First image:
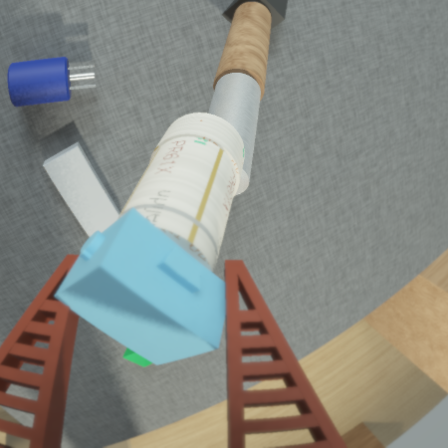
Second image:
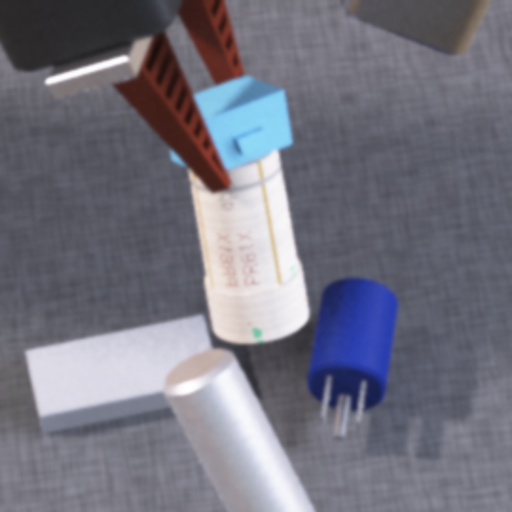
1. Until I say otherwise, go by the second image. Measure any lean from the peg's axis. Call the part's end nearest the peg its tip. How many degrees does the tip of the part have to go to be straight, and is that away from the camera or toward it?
7°, toward the camera

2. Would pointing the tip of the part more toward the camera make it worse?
No

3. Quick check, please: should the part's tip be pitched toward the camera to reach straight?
Yes

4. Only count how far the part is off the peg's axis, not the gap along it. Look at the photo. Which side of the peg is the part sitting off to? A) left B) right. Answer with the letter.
B

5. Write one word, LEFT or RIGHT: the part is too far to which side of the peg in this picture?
RIGHT

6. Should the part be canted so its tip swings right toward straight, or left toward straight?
Right

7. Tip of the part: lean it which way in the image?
Right

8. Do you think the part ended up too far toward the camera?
Yes

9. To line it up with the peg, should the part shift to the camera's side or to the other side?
the other side

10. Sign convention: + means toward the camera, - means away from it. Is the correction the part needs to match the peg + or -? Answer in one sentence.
The correction is -.
